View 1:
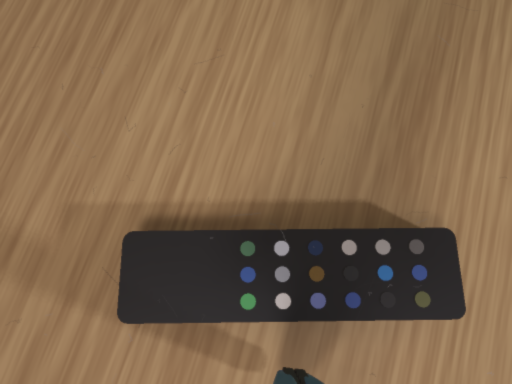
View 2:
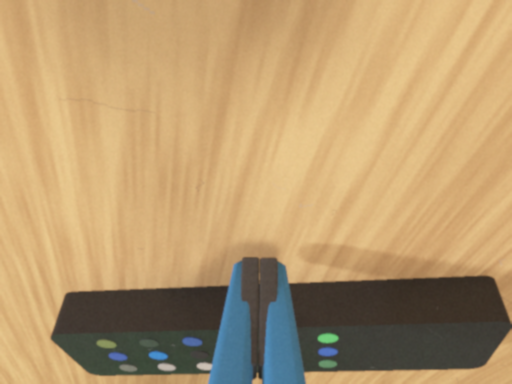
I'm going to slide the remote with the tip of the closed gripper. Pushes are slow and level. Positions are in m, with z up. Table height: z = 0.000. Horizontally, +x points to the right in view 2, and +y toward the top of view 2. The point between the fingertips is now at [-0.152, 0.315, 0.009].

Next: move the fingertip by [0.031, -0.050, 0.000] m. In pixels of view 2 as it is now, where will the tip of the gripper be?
[338, 337]

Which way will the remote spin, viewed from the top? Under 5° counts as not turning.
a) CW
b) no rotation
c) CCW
a

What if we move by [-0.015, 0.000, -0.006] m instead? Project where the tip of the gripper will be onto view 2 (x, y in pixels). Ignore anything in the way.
[213, 249]
